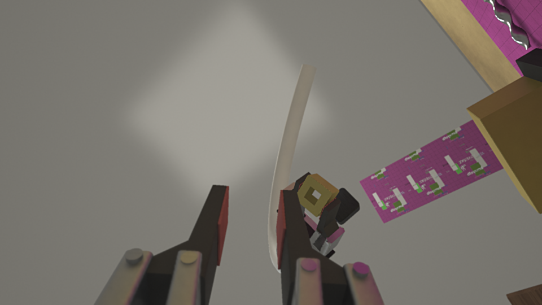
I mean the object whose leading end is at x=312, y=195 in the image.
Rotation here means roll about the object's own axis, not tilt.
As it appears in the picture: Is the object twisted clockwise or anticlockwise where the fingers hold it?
Anticlockwise
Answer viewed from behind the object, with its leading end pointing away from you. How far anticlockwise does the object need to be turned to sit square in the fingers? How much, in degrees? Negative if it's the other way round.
+5
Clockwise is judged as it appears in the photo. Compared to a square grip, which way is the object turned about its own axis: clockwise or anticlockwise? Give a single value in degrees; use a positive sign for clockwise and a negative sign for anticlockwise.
-5
